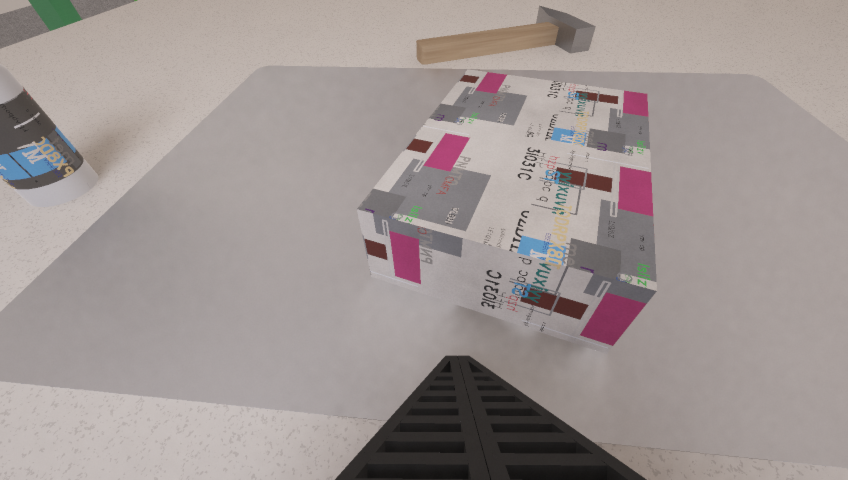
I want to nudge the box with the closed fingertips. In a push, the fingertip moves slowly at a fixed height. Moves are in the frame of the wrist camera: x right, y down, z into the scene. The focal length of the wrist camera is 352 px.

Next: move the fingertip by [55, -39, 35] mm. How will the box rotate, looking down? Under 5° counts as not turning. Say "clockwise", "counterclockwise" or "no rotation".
counterclockwise

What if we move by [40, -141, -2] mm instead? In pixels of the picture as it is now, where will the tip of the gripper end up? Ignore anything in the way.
[557, 10]

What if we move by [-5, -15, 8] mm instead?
[443, 320]

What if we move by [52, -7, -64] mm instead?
[717, 425]

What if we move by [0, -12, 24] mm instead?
[453, 317]
